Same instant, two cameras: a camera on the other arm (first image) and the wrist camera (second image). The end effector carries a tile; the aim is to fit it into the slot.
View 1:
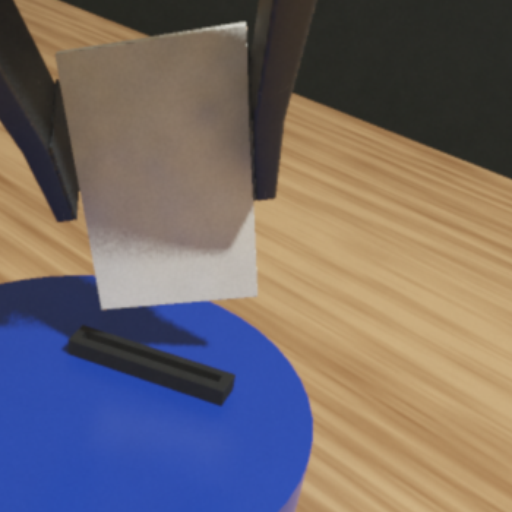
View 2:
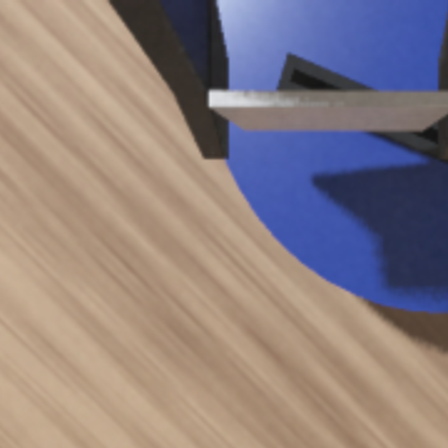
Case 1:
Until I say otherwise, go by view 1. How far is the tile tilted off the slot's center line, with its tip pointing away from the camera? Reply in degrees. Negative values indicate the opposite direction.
-4
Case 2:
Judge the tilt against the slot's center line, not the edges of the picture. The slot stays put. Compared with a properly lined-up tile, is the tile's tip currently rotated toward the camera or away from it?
The tip is rotated 4° toward the camera.
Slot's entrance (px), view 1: (149, 355)
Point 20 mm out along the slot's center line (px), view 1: (153, 293)
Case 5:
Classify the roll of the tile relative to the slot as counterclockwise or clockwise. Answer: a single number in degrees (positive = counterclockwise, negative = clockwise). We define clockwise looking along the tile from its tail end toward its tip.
21
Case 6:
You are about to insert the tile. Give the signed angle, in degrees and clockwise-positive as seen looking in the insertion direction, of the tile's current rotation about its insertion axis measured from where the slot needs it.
-21°
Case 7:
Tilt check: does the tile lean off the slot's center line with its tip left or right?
Right
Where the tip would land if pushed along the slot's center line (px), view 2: (344, 133)
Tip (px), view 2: (333, 125)
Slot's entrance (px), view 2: (370, 108)
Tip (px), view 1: (178, 301)
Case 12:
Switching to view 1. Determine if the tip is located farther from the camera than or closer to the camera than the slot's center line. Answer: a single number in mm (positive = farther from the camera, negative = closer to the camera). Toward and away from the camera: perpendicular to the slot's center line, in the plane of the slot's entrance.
5.2
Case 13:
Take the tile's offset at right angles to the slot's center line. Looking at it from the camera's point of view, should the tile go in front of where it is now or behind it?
front
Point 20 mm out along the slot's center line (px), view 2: (357, 94)
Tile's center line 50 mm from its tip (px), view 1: (156, 106)
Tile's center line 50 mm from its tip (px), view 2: (333, 106)
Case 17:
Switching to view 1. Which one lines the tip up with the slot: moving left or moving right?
Left
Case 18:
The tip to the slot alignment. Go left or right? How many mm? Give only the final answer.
Left, 6.6 mm
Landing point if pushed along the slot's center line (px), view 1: (174, 346)
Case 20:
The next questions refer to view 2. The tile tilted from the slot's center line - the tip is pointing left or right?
Left
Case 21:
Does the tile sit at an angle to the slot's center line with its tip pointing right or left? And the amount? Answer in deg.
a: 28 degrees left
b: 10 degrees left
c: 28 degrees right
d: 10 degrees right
b
